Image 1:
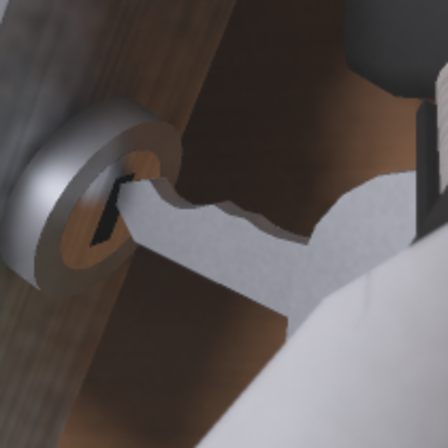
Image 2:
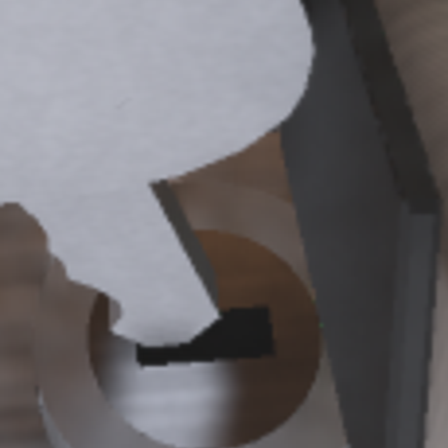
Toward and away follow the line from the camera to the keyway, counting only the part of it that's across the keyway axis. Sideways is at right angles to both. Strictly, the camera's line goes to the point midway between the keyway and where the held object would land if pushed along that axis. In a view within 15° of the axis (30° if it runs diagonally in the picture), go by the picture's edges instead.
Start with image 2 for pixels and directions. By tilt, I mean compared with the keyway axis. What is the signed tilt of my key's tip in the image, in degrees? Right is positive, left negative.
11°

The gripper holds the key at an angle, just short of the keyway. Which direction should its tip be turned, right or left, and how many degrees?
Left, 11 degrees

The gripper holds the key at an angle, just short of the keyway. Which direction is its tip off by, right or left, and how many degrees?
Right, 11 degrees

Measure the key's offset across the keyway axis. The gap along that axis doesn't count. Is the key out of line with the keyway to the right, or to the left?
left

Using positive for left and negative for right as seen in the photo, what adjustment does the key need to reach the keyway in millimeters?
-2.1 mm

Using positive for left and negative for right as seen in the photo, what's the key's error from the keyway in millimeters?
+2.1 mm

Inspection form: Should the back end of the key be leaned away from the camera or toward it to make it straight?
The back end should be leaned 4° away from the camera.

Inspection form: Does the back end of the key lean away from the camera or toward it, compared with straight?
The back end leans 4° toward the camera.

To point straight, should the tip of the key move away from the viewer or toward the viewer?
toward

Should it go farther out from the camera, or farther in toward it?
Farther in toward the camera, 0.6 mm.
